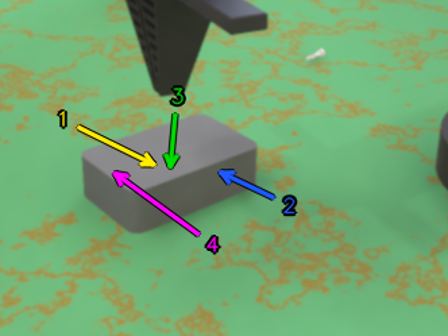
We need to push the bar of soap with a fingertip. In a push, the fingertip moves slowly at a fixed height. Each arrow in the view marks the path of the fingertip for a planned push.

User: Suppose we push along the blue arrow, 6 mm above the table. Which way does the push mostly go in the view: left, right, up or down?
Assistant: left

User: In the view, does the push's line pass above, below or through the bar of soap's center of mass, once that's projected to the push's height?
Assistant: Above it

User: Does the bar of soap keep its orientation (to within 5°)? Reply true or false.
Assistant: false
